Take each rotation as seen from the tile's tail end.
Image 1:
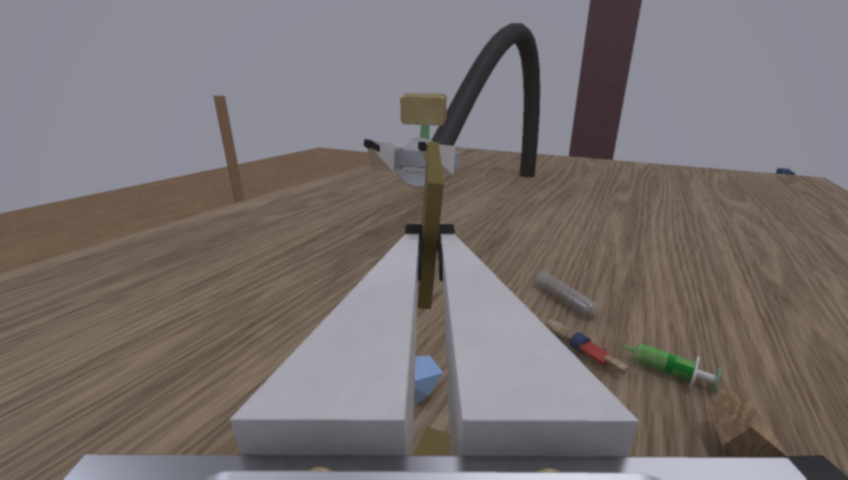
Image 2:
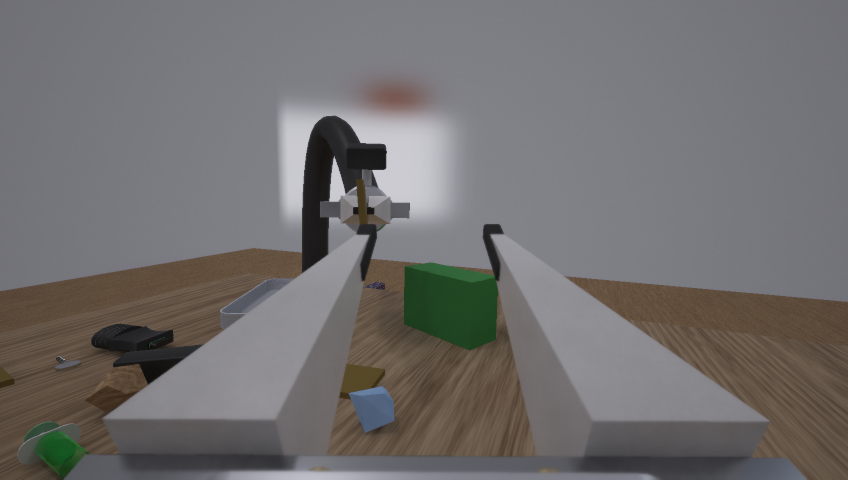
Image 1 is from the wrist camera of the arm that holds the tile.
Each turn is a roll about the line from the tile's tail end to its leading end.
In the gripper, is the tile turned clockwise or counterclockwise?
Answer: clockwise
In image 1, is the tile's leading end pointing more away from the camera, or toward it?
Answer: away
